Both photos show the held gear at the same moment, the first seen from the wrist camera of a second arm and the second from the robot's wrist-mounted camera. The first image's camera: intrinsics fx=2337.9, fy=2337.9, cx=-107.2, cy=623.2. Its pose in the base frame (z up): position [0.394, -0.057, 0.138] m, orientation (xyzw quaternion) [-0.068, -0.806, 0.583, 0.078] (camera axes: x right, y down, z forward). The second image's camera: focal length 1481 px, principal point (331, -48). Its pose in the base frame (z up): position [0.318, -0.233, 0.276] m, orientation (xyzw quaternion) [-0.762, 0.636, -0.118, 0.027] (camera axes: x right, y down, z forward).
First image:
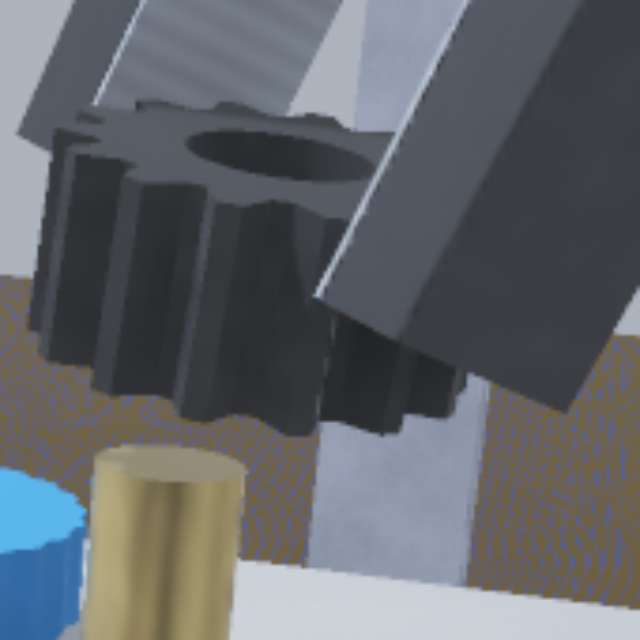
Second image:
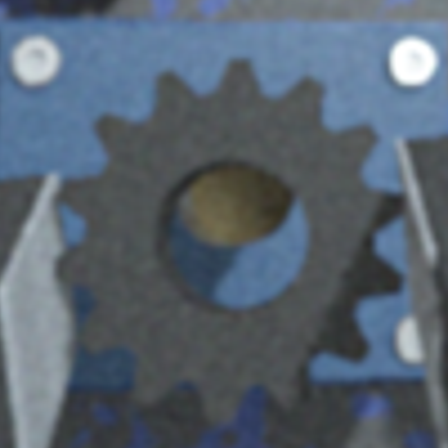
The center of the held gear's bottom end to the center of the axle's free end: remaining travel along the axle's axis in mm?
9.6 mm

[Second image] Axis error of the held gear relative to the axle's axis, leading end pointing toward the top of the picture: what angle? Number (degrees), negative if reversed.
+1

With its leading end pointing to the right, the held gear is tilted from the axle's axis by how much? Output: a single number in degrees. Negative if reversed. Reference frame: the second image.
+8

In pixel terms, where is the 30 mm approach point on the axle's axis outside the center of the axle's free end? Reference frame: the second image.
(269, 180)

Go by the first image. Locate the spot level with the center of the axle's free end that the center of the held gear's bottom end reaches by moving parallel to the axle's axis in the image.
(234, 464)

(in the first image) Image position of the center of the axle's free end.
(170, 463)

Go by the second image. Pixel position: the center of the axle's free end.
(244, 190)

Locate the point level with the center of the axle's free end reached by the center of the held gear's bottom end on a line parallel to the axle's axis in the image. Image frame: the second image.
(232, 236)

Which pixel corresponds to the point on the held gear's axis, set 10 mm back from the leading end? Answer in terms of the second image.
(234, 236)

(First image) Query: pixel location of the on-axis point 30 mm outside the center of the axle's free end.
(199, 118)

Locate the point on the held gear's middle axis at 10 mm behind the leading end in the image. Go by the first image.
(264, 246)

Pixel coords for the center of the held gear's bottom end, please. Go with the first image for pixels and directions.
(244, 357)

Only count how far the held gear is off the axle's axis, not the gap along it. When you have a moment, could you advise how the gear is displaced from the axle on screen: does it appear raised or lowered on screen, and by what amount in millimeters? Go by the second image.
Lowered, 5.7 mm

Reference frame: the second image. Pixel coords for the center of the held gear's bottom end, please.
(239, 235)

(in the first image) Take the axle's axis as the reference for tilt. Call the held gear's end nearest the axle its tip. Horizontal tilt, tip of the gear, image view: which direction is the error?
Left

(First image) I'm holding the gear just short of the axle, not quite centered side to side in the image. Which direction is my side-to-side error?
Rightward.

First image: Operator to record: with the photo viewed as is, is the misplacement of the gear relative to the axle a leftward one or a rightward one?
Rightward
